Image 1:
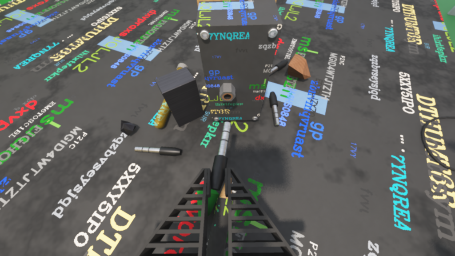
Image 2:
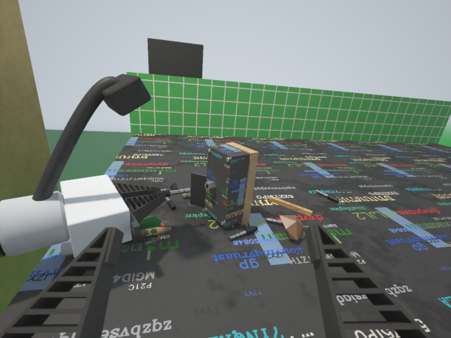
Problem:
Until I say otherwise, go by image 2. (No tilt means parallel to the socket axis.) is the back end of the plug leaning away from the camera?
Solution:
yes
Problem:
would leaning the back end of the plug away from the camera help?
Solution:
no
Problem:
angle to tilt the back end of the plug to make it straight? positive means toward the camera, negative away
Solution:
+8.7°
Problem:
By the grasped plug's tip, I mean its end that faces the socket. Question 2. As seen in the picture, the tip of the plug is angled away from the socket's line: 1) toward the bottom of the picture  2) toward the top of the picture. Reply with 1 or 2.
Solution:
1
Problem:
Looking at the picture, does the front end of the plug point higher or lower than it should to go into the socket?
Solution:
lower
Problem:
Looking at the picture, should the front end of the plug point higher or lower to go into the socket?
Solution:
higher
